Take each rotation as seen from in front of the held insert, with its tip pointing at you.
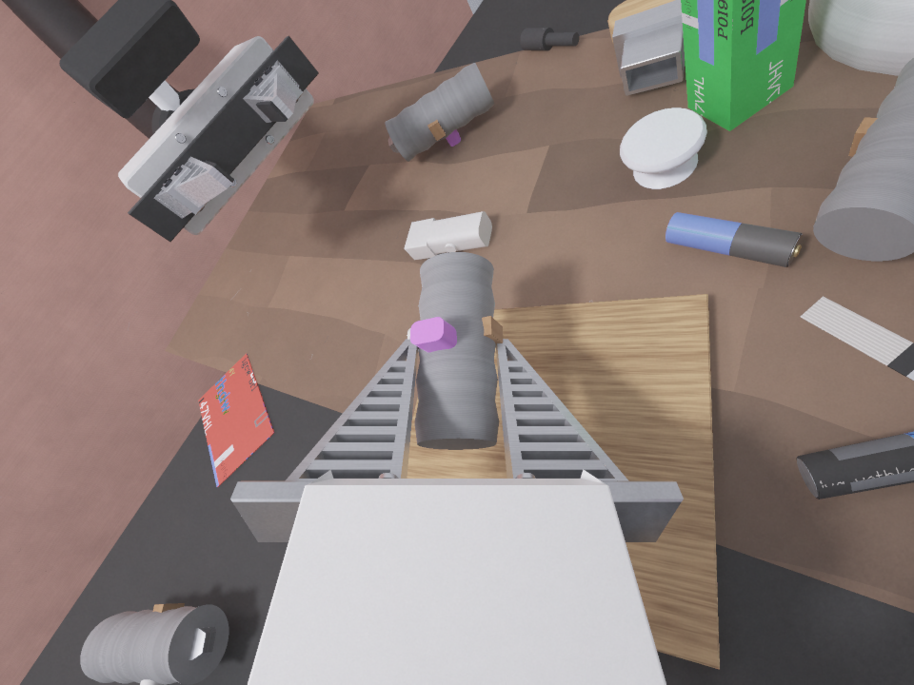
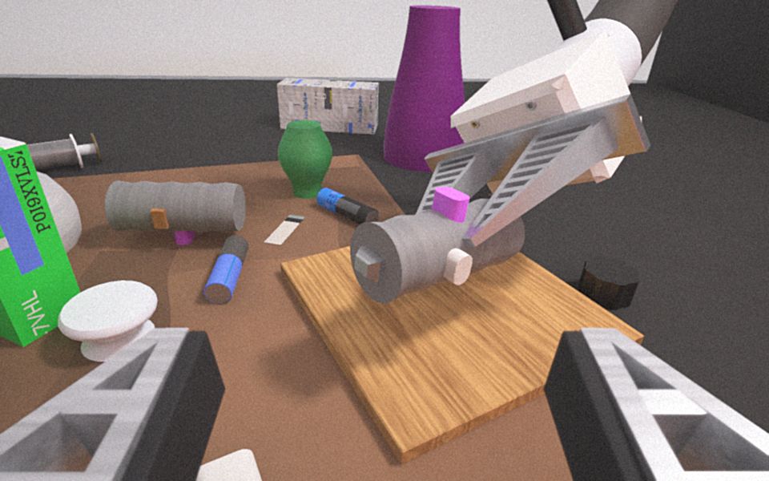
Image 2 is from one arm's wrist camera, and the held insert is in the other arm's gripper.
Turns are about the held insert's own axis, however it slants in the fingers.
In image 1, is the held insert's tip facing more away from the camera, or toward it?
Away
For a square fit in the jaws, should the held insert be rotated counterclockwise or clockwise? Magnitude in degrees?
Counterclockwise, 28 degrees
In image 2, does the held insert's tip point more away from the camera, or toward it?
Toward
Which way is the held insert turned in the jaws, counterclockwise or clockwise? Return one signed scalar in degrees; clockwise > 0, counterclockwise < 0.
28
